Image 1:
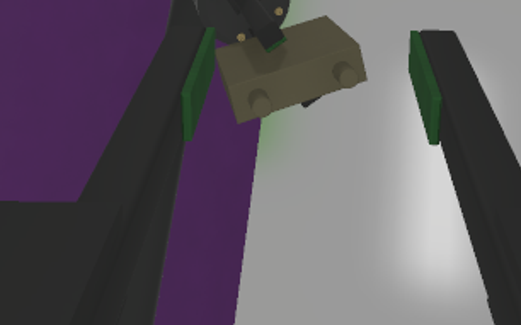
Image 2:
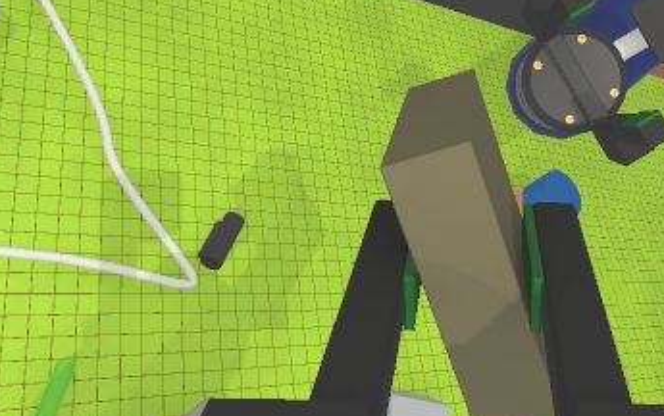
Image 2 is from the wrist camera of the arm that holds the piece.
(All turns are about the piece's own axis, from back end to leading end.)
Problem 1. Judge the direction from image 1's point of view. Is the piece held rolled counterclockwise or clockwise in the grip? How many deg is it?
18 deg clockwise
